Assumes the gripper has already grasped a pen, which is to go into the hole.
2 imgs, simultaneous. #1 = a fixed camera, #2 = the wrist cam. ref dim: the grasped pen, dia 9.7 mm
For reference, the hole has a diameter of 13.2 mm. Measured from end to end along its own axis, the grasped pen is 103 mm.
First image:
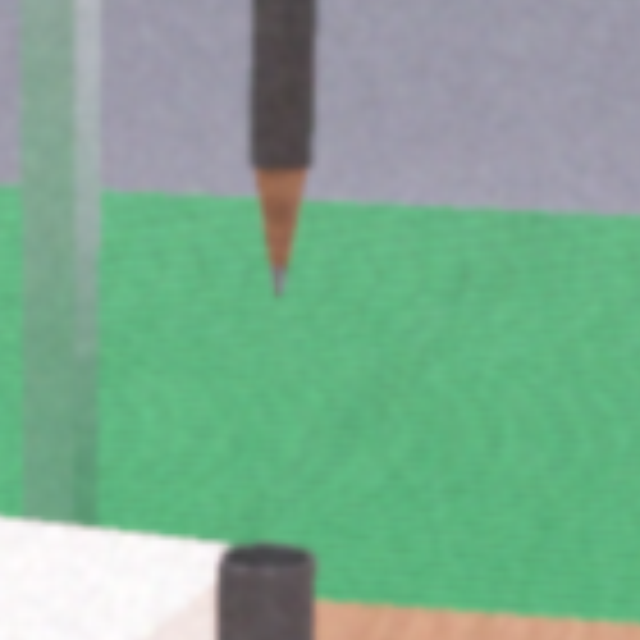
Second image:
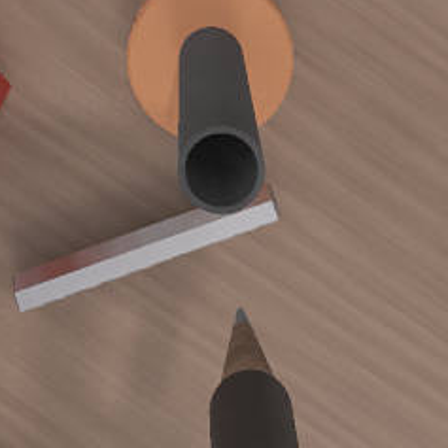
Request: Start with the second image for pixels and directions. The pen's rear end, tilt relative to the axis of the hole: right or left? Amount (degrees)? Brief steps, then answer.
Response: Leading end at (240, 311)
20 mm back along its center line: (250, 409)
If it were straight, that would be at (250, 409)
The difference has a component of 0.1 px right
At about 8.55 px/mm, that's 0.1 / 8.55 = 0.0 mm
Its rear end leans asin(0.0 / 20) = 0° that way
Final answer: 0°
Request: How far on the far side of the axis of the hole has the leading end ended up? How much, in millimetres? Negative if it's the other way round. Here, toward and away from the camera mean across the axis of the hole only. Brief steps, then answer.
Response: The second image: leading end at (240, 311), hole at (221, 170)
The first image: leading end at (278, 297), hole at (266, 557)
Let g be the gap along the axis, d the offset away from the second image's camera, and s the offset to the right in the second image
s ≈ 0.8 mm
In the second image it looks 17.7 mm out along the axis: 0.4 g + 0.92 d = 17.7
In the first image it looks 39.5 mm out along the axis: 0.95 g + 0.15 d + 0.26 s = 39.5
Solving: g = 41.1 mm, d = 1.3 mm
Final answer: 1.3
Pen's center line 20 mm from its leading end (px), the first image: (280, 167)
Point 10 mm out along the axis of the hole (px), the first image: (267, 495)
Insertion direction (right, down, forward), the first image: [0.01, 0.93, 0.37]
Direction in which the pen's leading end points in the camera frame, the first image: [0.01, 0.93, 0.37]
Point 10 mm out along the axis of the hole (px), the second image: (223, 195)
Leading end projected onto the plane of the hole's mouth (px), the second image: (226, 178)
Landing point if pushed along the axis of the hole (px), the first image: (272, 554)
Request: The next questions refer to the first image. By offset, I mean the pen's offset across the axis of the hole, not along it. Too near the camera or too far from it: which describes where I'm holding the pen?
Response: Too far from it.
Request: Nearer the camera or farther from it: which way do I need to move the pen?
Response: Nearer the camera.
